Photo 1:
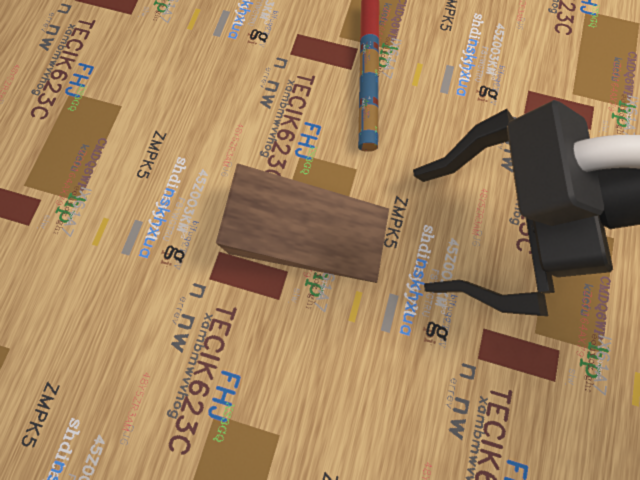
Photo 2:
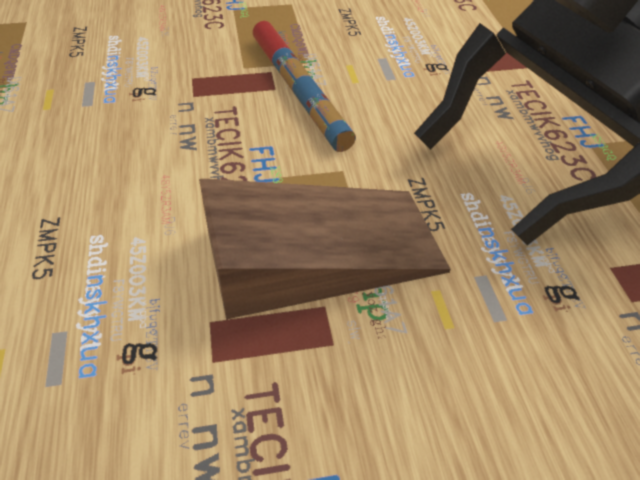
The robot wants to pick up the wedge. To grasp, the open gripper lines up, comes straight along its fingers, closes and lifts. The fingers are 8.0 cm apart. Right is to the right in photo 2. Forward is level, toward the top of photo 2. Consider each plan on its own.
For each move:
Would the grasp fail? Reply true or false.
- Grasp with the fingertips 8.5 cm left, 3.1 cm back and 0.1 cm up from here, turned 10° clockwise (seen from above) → false
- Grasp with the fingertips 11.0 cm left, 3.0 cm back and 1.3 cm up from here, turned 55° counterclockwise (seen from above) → true
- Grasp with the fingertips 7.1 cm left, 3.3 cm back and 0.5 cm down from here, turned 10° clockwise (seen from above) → false
